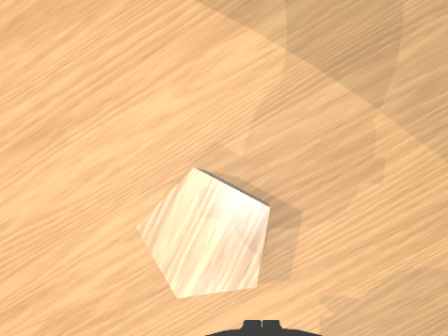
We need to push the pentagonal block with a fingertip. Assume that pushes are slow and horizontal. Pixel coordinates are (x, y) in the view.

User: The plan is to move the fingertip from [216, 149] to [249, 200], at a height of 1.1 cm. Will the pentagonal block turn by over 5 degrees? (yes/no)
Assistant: yes

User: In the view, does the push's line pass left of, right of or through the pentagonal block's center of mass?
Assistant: Right of it

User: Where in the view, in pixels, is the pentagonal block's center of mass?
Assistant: [212, 233]

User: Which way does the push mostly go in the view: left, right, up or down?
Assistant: down
